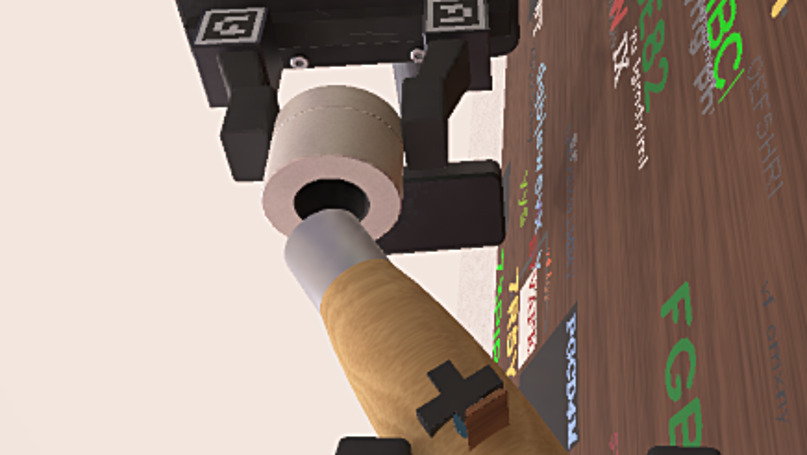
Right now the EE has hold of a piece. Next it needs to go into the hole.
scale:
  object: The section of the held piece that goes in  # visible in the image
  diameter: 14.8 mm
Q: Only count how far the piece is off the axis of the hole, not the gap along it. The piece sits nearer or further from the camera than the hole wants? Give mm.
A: Nearer, 19.5 mm.
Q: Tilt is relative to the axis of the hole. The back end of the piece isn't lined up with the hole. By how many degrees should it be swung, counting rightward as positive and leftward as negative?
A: -30°
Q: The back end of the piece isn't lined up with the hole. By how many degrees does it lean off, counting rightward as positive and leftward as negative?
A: +30°
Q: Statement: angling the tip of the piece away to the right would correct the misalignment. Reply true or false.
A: true
